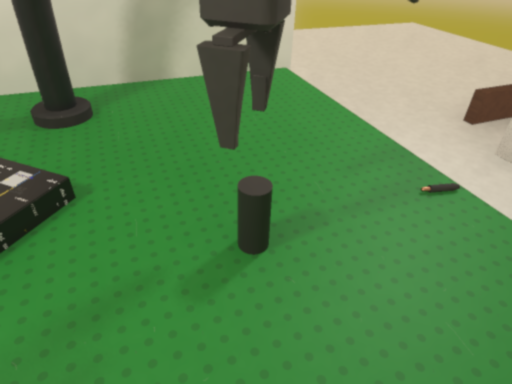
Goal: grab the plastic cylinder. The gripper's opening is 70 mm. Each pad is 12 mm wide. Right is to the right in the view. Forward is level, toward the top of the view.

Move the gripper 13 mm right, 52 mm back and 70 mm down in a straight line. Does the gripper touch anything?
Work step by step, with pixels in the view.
Path of the gripper's tip: (245, 126) to (258, 228)
Height above the table: 123 mm to 53 mm
After 64 mm, a finger hits the plastic cylinder at (261, 176).
Answer: Yes
